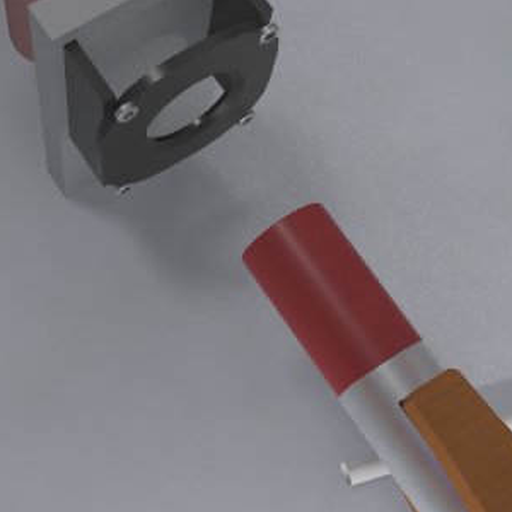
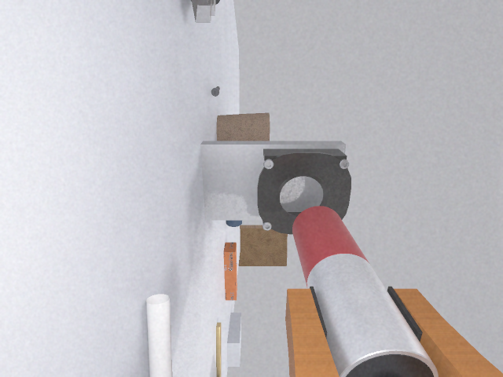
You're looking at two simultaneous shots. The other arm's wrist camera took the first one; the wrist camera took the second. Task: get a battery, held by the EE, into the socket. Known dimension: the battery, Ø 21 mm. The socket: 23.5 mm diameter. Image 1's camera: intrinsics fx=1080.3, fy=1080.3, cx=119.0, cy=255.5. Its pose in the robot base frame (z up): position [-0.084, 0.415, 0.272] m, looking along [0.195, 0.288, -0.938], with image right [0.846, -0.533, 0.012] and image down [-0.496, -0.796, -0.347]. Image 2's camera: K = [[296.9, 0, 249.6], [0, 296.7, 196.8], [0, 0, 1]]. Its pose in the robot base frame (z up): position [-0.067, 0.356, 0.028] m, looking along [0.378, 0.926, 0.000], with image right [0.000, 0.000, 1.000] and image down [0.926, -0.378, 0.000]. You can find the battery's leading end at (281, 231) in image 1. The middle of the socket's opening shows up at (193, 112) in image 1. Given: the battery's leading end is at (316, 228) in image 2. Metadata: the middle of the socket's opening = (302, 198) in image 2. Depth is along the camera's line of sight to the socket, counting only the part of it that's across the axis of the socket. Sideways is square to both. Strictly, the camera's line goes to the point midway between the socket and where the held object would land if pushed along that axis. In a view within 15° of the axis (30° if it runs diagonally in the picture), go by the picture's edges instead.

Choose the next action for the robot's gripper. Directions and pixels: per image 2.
It's lined up and straight, so push it straight in.
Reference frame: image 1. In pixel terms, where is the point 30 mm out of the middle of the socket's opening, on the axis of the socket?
(270, 217)
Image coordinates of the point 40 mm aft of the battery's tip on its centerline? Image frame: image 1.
(392, 386)
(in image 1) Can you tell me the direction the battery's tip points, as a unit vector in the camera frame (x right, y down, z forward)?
[-0.53, -0.80, 0.29]
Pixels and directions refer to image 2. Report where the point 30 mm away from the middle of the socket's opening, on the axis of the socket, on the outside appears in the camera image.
(313, 224)
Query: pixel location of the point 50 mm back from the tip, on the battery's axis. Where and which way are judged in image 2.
(355, 315)
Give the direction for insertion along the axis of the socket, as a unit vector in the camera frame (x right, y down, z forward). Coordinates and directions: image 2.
[0.00, -0.38, 0.93]
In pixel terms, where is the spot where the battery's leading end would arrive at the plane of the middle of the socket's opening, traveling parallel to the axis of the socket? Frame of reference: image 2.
(303, 197)
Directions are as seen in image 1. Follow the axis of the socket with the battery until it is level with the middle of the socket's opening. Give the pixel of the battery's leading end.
(193, 111)
